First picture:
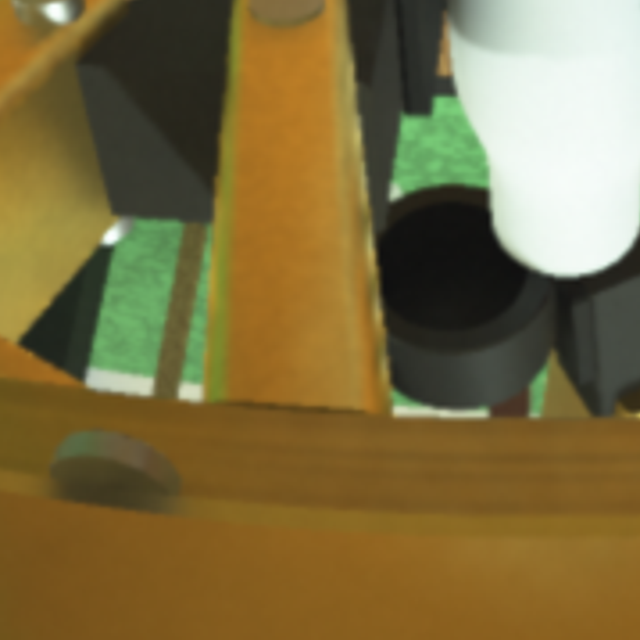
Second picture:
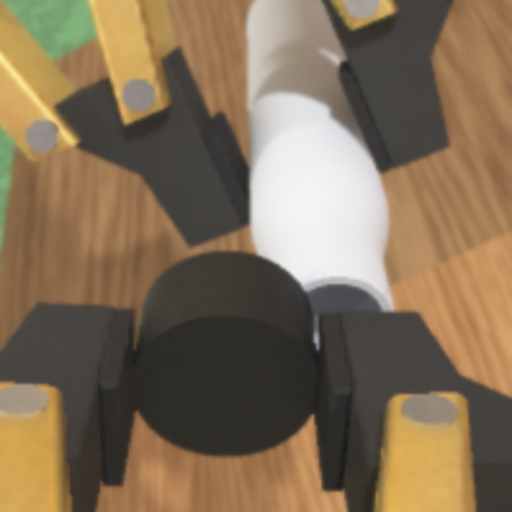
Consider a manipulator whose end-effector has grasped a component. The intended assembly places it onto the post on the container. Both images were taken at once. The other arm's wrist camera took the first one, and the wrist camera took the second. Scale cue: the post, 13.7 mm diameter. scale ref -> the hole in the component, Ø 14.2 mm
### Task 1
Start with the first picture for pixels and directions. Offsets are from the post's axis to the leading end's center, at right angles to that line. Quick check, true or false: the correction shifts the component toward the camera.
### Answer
False
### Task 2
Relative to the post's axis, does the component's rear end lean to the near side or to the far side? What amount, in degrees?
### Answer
0°
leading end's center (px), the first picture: (450, 264)
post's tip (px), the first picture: (566, 215)
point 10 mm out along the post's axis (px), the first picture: (567, 269)
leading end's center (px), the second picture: (227, 320)
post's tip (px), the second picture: (334, 325)
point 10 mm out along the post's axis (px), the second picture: (342, 382)
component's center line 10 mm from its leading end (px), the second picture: (225, 377)
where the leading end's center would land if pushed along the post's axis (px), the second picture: (227, 320)
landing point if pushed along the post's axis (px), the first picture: (450, 264)
